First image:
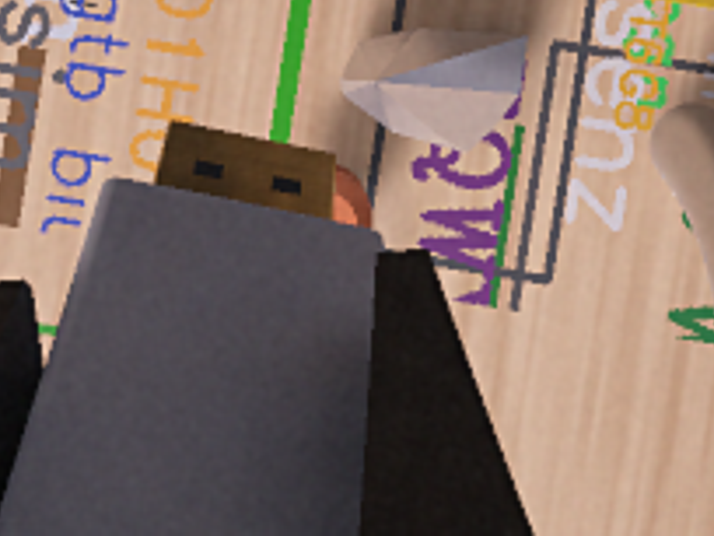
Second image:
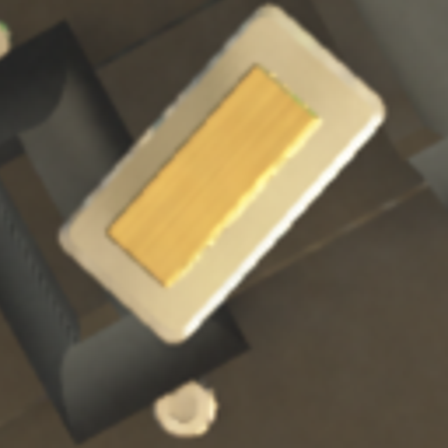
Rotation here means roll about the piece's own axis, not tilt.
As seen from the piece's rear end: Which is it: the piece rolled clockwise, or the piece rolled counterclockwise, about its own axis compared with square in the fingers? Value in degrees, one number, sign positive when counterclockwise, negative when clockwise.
-19
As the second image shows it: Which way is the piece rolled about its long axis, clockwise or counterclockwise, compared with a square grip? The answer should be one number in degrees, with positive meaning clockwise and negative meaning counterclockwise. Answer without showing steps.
-19
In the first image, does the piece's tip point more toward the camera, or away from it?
Away
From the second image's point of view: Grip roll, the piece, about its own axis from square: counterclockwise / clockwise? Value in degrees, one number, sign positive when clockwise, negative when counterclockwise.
-19
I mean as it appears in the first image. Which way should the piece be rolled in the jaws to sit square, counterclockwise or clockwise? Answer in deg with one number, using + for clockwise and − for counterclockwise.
-19
